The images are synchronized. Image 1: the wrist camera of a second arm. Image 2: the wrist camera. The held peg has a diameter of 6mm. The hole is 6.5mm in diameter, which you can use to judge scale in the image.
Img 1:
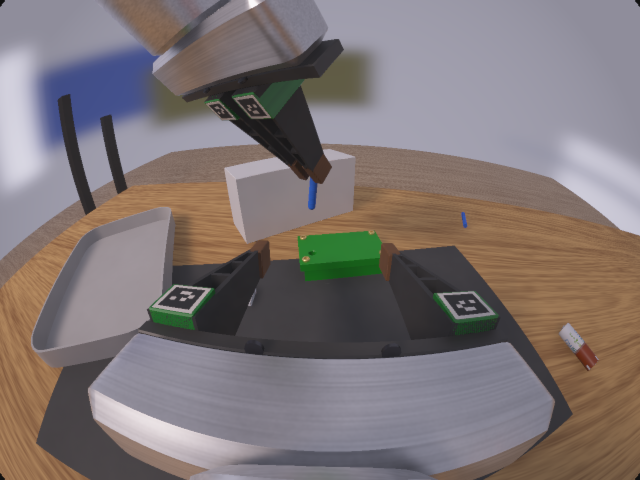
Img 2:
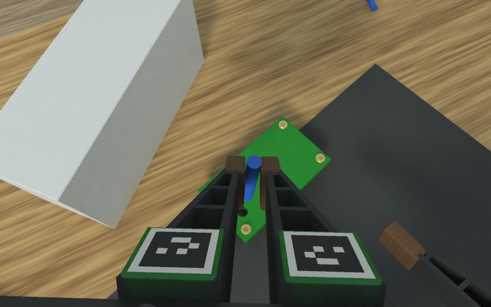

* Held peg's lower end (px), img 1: [311, 209]
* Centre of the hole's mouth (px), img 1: [312, 252]
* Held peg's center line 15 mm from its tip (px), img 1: [312, 191]
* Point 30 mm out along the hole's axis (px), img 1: [311, 223]
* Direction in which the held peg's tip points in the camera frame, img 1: [-0.09, 0.84, 0.53]
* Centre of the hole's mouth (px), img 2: [242, 211]
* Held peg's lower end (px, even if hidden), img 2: [247, 197]
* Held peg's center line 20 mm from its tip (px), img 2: [249, 183]
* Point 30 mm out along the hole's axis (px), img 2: [241, 199]
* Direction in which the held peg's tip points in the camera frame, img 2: [-0.06, 0.44, 0.90]
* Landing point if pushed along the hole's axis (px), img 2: [247, 216]
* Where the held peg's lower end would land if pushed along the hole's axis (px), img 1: [312, 255]
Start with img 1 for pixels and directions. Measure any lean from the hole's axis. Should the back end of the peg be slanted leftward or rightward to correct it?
It should be slanted leftward.
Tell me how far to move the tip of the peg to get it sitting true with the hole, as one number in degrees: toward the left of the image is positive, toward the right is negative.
-6°
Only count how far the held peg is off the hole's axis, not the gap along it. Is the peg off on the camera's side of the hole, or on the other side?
the camera's side
